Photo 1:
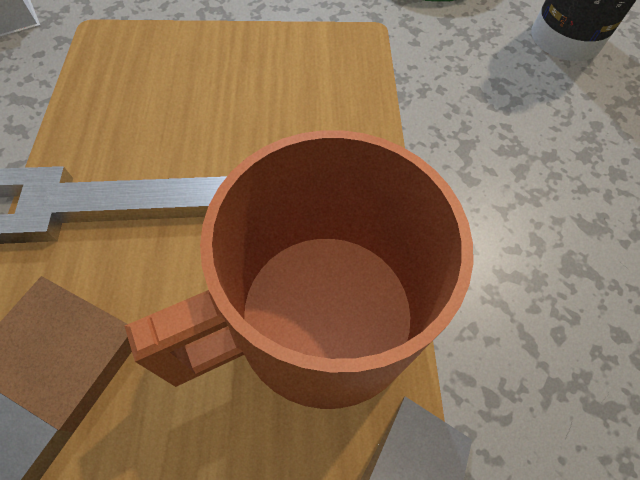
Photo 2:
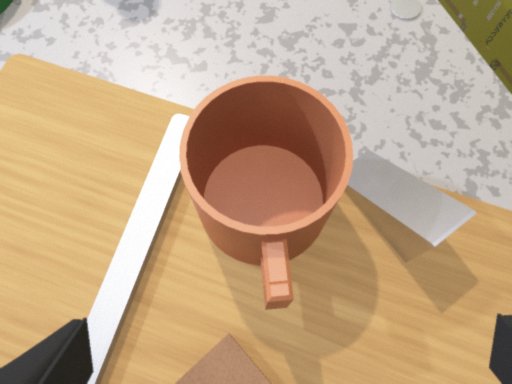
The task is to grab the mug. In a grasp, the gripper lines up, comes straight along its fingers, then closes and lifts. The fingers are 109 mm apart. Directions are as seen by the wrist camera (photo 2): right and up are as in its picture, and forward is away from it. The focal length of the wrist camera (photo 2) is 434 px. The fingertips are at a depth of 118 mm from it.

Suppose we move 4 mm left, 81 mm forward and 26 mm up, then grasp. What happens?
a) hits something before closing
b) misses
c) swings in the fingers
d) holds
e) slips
e
